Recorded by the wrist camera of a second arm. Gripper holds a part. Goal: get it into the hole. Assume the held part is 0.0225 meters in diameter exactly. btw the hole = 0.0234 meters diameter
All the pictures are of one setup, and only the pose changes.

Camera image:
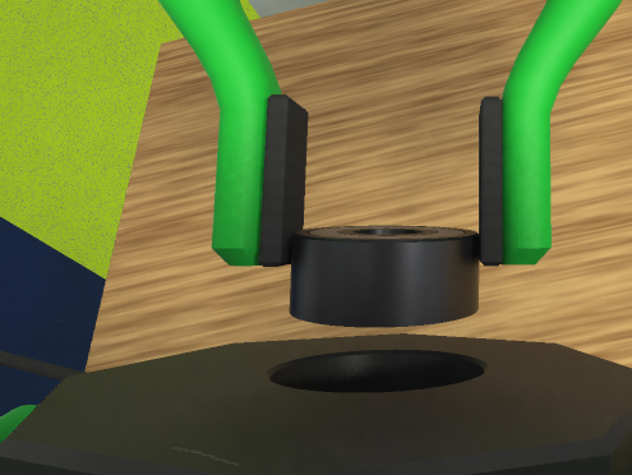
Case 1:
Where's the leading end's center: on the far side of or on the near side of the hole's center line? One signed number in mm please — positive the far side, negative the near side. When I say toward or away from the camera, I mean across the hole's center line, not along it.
+6
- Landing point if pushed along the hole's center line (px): [384, 358]
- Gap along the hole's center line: 6 mm

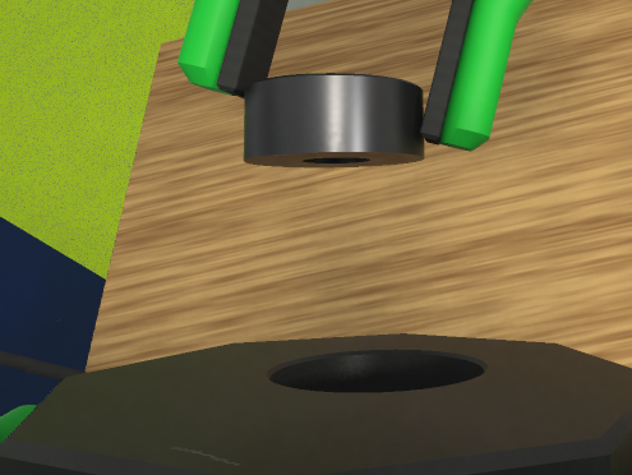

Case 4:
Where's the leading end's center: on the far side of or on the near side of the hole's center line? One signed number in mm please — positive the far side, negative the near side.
+9
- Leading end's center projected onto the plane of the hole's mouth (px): [329, 355]
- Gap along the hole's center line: 24 mm

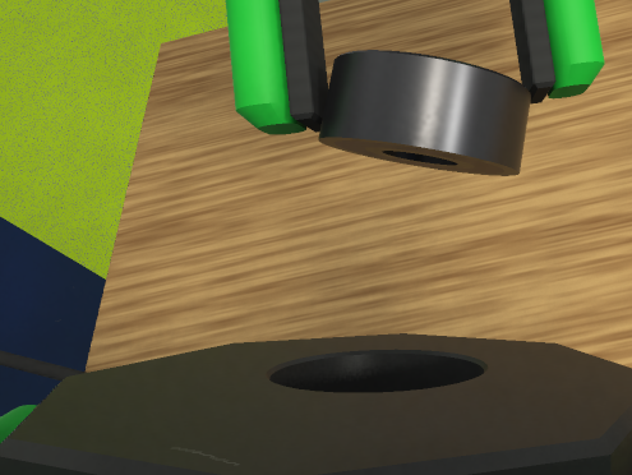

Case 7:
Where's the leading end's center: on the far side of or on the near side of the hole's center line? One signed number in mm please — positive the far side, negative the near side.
-4
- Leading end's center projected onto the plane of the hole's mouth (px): [416, 374]
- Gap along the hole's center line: 23 mm

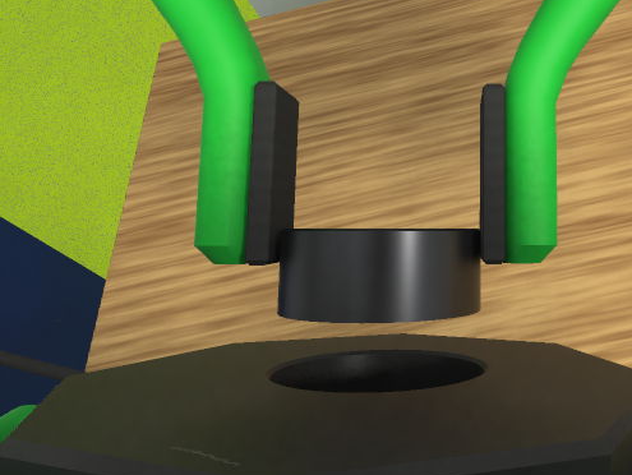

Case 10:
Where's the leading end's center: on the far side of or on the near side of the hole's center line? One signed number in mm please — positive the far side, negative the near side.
0
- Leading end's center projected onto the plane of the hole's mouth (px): [379, 367]
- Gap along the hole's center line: 6 mm

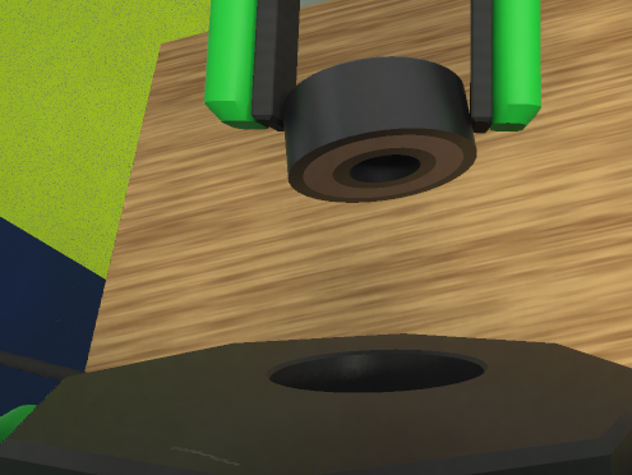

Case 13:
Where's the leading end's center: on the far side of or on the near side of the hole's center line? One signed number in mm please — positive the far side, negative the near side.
+2
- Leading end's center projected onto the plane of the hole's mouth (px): [380, 363]
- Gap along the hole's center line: 22 mm

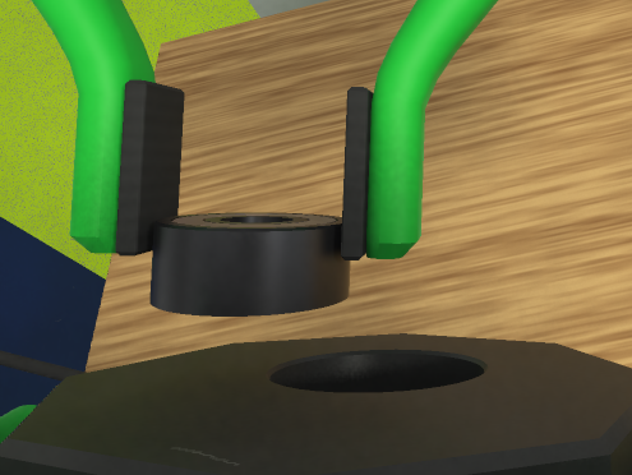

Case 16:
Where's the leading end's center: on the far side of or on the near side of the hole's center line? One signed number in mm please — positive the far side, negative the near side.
+9
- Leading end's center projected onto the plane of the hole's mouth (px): [250, 359]
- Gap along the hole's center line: 7 mm

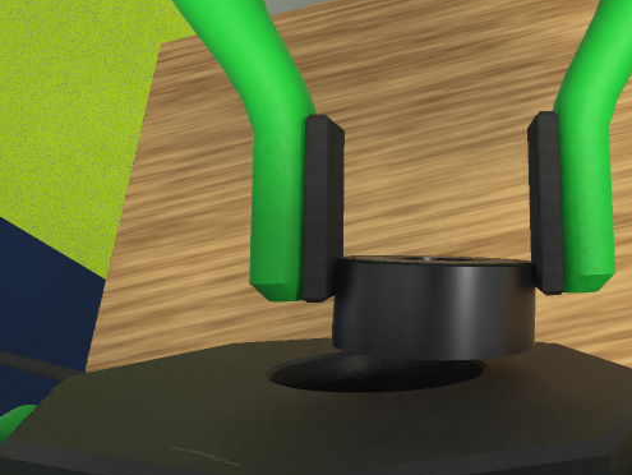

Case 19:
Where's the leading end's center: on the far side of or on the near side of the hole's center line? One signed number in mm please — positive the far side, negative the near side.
-1
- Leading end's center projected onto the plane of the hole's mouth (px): [433, 368]
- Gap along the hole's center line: 3 mm

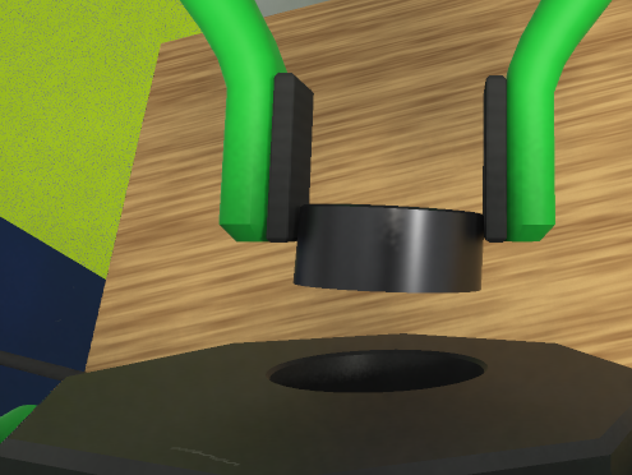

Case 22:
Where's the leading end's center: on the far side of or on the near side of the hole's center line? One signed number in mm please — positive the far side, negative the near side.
+6
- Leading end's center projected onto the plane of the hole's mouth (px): [387, 358]
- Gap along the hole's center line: 9 mm
